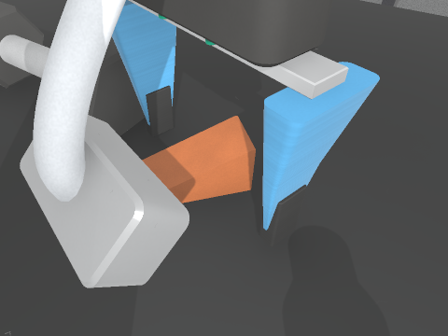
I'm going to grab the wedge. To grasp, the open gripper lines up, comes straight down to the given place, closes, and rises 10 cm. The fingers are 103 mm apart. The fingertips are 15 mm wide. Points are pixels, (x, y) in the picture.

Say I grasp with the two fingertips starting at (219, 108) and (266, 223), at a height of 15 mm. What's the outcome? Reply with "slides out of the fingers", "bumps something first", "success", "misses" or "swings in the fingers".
success
